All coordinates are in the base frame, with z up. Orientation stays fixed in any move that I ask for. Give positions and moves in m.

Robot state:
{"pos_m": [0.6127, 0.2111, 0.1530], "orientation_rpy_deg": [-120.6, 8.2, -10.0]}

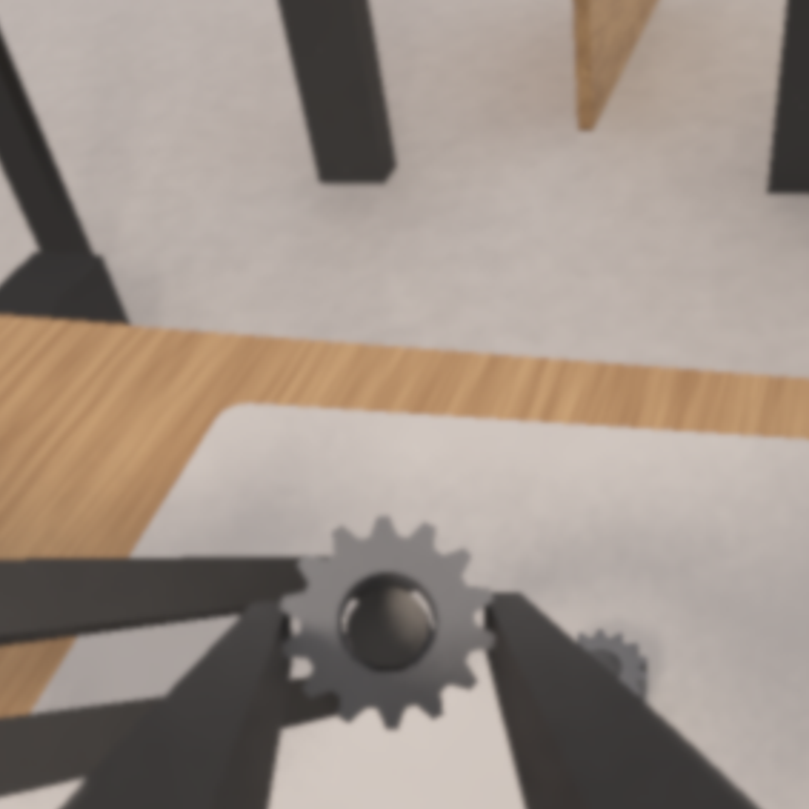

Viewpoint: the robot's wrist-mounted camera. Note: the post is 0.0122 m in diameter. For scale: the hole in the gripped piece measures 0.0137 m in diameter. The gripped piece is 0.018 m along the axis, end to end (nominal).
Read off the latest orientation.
[-120.6, 8.2, -10.0]
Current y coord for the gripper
0.2111 m
